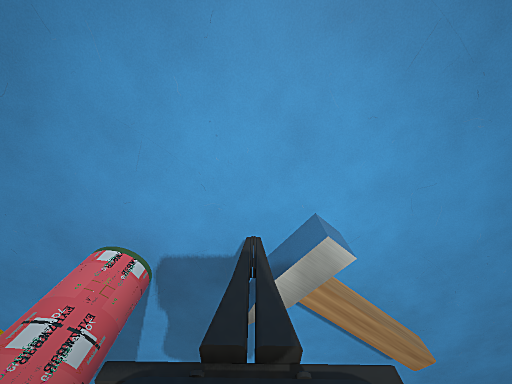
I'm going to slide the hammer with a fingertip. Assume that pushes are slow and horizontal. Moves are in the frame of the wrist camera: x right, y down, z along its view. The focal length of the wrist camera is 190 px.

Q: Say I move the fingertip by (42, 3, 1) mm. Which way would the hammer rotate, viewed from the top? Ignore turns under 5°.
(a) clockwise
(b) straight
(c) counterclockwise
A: a

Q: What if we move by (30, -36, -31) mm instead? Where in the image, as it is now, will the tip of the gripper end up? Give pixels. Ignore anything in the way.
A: (304, 193)
